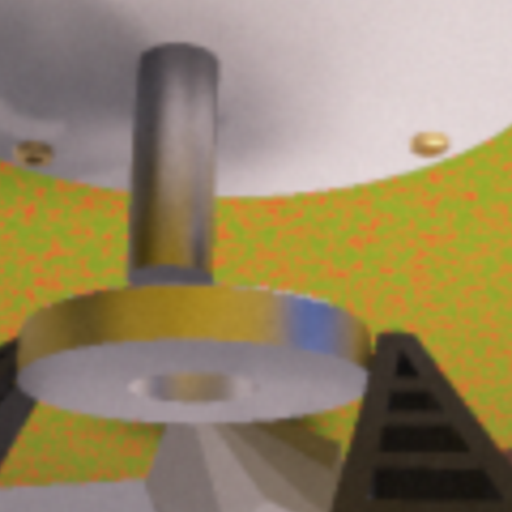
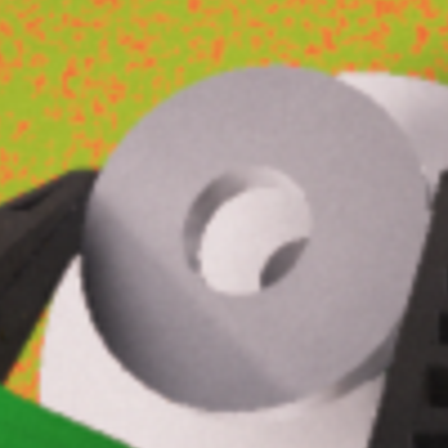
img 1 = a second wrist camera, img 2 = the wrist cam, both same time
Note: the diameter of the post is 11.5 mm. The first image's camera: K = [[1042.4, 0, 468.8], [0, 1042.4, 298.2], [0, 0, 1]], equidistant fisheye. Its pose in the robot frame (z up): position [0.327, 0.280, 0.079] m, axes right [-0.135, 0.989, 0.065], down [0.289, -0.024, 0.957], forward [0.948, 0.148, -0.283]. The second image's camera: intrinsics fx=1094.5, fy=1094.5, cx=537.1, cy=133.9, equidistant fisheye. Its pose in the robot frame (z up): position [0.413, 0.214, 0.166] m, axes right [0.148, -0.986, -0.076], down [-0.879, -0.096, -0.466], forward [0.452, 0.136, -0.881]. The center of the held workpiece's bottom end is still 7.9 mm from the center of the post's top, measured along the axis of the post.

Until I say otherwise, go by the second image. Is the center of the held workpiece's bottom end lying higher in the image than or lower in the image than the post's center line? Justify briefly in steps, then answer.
Leading end at [261, 247], post at [301, 278]
Gap along the axis ≈ 7.9 mm
Pushed straight on, it lands at [279, 270]
Its miss has a component of 8.7 px toward the top of the picture
Scale that way ≈ 7.21 px/mm
Offset = 8.7 / 7.21 = 1.2 mm
=> higher
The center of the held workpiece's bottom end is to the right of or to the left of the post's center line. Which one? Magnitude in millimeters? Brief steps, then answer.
Leading end at [261, 247], post at [301, 278]
Gap along the axis ≈ 7.9 mm
Pushed straight on, it lands at [279, 270]
Its miss has a component of 22.6 px to the left
Scale that way ≈ 7.3 px/mm
Offset = 22.6 / 7.3 = 3.1 mm
=> 3.1 mm left
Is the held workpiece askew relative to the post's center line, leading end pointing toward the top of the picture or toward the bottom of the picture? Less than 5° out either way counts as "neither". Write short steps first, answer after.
Leading end at [261, 247]
10 mm back along its center line: [235, 217]
If it were straight, that would be at [235, 215]
The difference has a component of 1.7 px toward the bottom of the picture
At about 7.94 px/mm, that's 1.7 / 7.94 = 0.2 mm
Its back end leans asin(0.2 / 10) = 1° that way, so its leading end points toward the top of the picture
=> neither
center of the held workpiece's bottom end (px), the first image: [195, 340]
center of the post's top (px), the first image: [170, 279]
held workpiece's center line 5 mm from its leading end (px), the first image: [194, 378]
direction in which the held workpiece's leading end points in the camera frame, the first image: [-0.07, -0.95, 0.30]
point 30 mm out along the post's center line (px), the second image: [225, 179]
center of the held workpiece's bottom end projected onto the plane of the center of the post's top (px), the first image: [195, 280]
